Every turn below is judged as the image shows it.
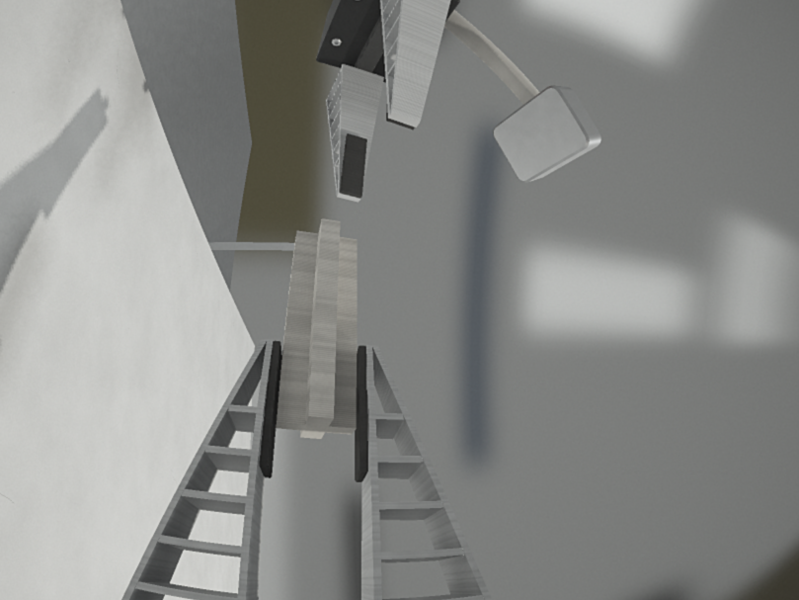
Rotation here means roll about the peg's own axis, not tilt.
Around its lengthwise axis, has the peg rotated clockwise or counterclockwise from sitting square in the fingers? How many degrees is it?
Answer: Clockwise, 7°
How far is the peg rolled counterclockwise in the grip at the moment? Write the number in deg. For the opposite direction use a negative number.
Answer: -7
